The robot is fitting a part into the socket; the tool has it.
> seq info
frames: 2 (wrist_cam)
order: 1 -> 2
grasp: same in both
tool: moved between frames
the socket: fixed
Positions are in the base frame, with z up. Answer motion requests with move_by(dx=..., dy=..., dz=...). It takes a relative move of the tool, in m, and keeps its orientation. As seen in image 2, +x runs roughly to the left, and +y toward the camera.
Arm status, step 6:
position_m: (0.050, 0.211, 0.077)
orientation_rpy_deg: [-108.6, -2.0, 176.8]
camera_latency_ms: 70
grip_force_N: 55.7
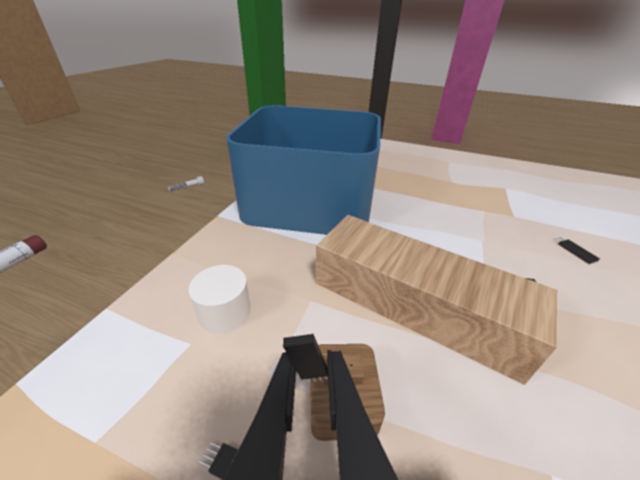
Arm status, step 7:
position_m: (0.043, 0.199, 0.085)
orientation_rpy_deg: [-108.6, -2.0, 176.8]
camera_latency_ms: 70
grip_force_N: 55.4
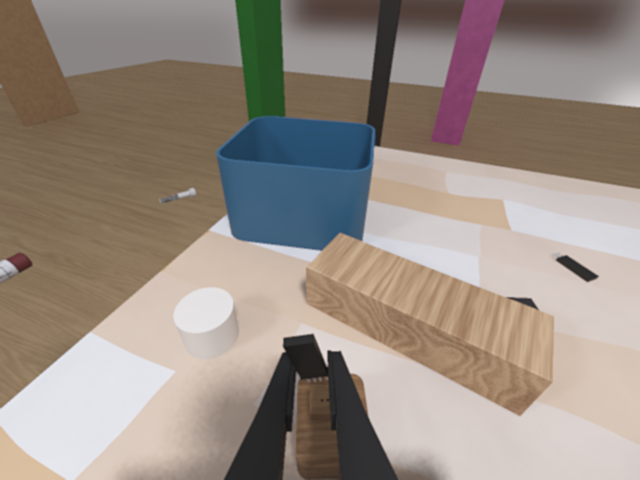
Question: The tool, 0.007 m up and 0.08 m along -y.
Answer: move_by(dx=0.000, dy=-0.080, dz=0.007)
